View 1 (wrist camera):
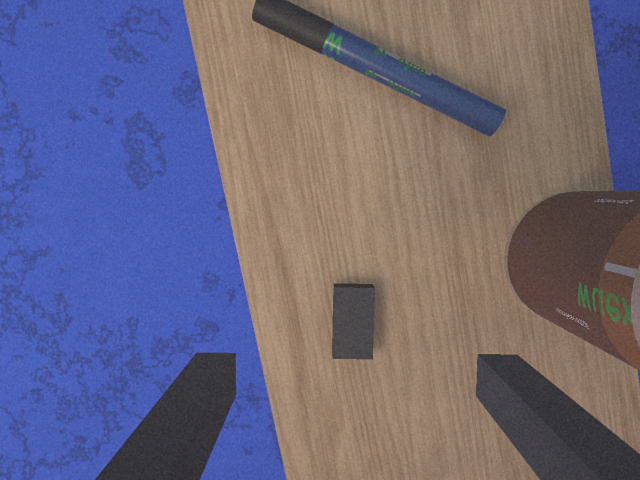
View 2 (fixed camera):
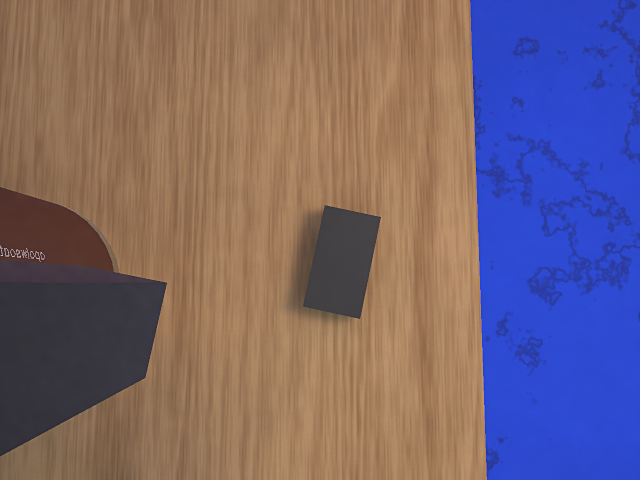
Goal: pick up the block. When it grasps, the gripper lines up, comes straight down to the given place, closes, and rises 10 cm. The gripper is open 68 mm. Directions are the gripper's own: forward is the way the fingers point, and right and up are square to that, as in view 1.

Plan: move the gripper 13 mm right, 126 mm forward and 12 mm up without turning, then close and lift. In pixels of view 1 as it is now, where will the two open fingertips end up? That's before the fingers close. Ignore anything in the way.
(301, 263) and (422, 264)

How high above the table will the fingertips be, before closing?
3 mm

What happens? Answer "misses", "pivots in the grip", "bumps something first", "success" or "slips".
misses

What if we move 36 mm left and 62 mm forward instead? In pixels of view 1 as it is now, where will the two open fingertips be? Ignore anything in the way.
(178, 314) and (339, 315)

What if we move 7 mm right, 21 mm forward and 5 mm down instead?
(270, 362) and (474, 363)

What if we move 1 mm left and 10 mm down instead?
(234, 405) and (469, 407)

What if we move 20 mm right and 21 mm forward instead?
(308, 347) and (513, 348)

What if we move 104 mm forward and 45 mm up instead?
(274, 206) and (408, 206)

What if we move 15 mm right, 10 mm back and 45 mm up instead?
(287, 218) and (556, 219)

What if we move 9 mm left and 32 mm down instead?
(208, 477) and (440, 479)
